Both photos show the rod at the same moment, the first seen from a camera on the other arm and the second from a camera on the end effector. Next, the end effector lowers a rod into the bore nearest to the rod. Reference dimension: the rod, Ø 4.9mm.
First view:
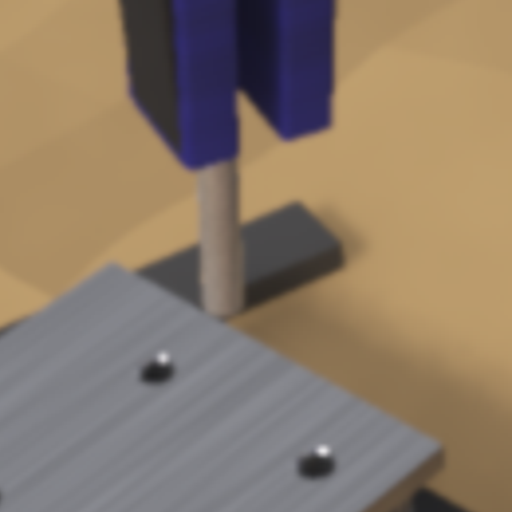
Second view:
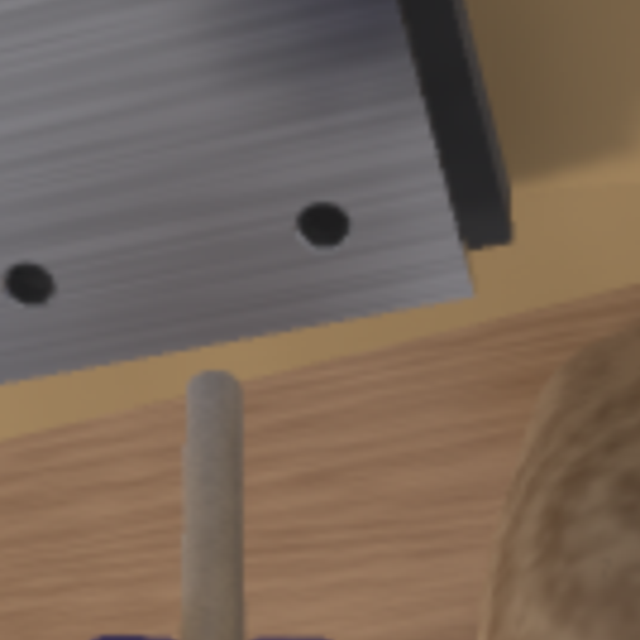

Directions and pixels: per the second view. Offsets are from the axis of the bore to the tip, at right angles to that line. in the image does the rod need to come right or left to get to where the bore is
right
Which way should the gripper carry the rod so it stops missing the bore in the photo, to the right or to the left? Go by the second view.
It should carry it to the right.
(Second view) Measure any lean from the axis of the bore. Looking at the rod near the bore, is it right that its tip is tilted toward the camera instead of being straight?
Yes
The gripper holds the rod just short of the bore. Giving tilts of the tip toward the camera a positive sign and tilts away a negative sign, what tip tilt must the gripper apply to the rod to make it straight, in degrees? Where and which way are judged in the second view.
-5.5°
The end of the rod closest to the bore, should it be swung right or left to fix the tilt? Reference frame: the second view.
It should be swung right.
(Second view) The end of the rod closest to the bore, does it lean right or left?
It leans left.
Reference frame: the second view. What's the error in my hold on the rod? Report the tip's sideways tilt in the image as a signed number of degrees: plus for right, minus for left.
-6.8°
